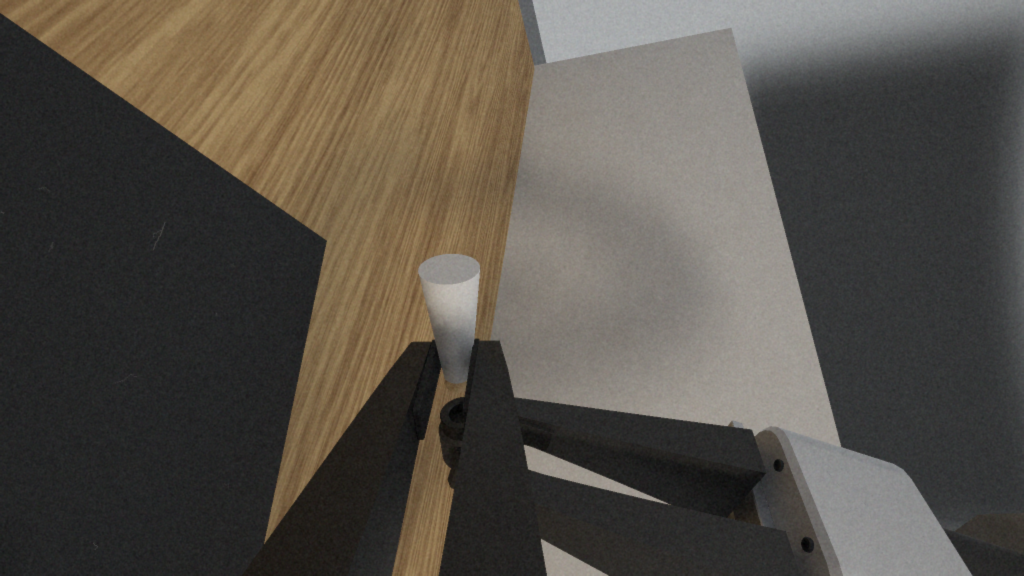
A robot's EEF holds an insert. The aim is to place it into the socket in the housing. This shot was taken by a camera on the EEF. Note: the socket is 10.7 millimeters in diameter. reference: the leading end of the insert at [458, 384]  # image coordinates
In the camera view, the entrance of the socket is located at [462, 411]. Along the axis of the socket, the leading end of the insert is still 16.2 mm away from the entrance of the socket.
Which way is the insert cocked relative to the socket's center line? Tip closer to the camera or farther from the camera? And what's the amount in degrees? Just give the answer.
2° farther
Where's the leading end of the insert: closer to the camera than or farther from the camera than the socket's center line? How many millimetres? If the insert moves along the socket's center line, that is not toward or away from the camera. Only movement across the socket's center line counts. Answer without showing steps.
2 mm closer
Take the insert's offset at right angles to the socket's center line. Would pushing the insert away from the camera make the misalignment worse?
No
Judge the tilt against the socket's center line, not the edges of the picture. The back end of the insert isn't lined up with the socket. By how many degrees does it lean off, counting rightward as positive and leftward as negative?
+2°
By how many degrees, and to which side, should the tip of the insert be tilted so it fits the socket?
2° to the right
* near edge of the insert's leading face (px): [459, 392]
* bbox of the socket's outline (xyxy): [448, 402, 475, 422]
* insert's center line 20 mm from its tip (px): [455, 342]
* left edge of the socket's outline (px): [448, 414]
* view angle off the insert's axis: 47°
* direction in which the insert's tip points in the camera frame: [0.00, 0.85, 0.53]
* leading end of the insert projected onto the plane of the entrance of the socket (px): [462, 416]
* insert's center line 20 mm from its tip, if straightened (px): [452, 341]
